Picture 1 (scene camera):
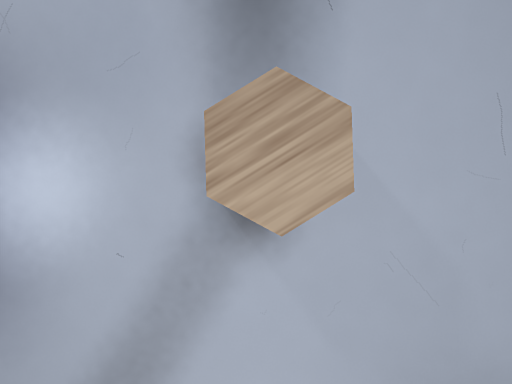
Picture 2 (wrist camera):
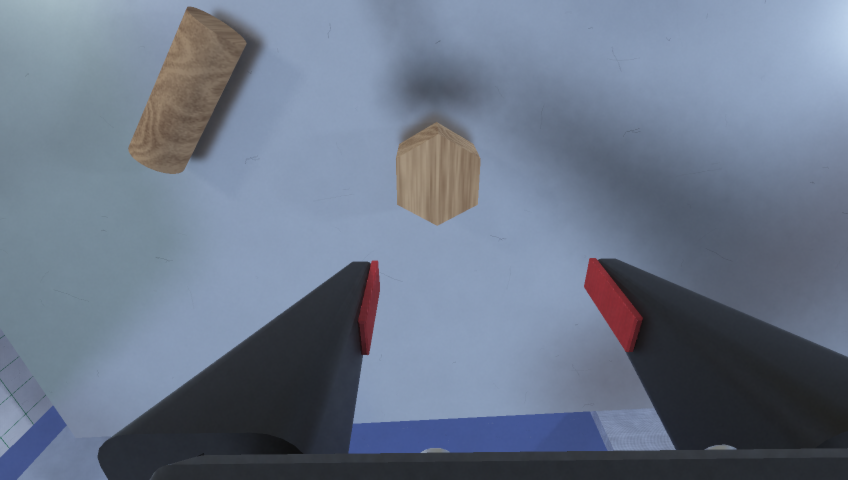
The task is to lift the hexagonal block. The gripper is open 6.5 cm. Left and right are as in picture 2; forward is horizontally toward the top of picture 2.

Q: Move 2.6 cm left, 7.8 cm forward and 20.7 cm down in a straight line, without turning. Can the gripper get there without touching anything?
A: No
